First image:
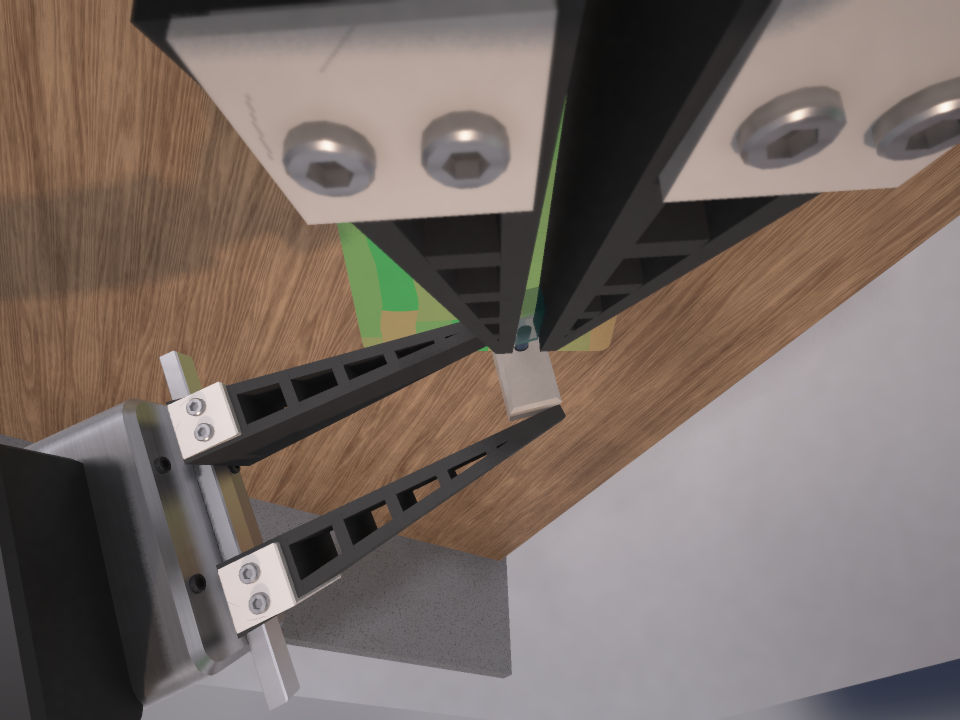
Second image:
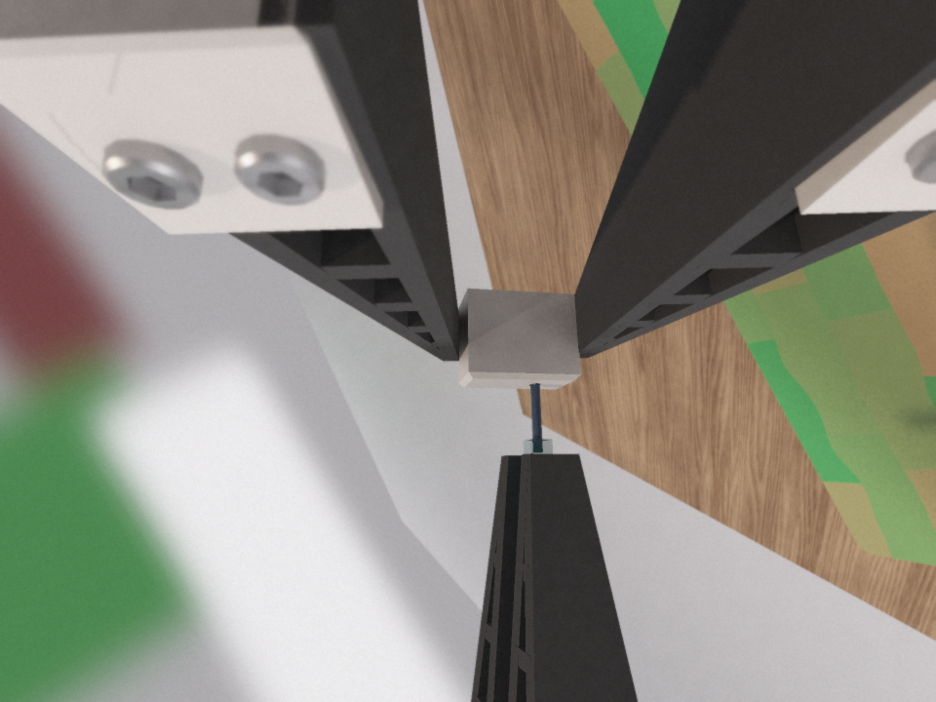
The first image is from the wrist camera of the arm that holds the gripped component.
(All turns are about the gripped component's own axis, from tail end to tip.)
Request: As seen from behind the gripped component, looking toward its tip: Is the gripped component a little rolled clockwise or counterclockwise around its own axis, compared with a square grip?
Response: counterclockwise
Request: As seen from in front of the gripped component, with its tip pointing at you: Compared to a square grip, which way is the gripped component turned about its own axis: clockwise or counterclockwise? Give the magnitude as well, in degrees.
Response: 11 deg clockwise
